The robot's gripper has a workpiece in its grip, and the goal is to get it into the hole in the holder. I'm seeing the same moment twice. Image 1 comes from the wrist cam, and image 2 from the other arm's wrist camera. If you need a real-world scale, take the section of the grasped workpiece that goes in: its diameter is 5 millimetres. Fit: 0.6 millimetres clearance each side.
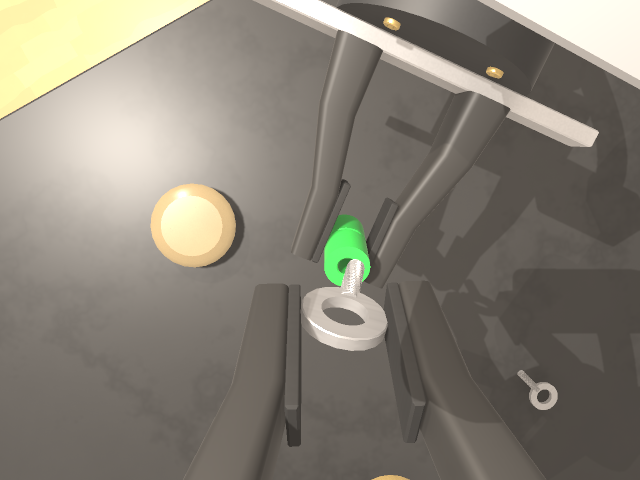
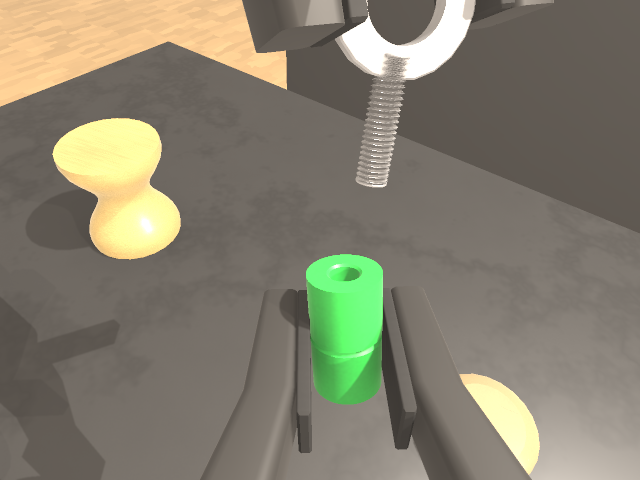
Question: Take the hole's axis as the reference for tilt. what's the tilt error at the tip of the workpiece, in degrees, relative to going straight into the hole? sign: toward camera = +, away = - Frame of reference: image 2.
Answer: +2°
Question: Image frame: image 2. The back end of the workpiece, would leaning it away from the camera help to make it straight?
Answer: No
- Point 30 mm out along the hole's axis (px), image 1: (352, 321)
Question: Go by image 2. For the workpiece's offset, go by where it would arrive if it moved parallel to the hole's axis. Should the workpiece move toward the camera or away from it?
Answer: away
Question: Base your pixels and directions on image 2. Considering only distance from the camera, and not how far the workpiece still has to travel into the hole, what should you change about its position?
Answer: Move it farther from the camera
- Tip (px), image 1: (355, 267)
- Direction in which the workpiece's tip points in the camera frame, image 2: [-0.13, 0.91, 0.39]
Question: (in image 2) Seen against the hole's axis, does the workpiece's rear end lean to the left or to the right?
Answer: Right
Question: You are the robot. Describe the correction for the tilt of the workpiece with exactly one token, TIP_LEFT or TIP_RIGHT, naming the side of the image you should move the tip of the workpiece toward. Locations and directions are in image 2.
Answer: TIP_RIGHT
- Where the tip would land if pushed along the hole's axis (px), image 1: (351, 233)
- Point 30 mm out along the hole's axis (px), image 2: (339, 118)
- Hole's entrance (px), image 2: (344, 272)
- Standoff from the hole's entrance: 22 mm
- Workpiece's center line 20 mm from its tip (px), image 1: (346, 304)
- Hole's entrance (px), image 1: (347, 267)
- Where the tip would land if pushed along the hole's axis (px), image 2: (370, 304)
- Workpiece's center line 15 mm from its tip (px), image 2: (389, 80)
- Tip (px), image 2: (370, 182)
